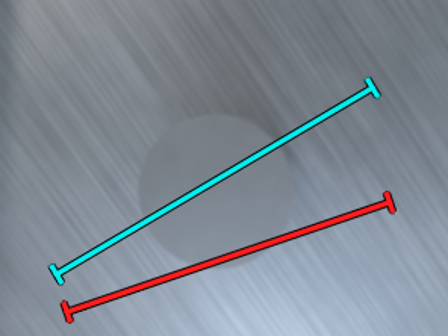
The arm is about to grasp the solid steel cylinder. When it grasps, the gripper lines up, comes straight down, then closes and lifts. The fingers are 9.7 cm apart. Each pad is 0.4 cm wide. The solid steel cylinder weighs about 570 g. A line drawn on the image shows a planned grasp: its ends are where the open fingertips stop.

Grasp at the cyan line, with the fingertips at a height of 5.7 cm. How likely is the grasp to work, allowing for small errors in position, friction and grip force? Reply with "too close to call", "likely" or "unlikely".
unlikely
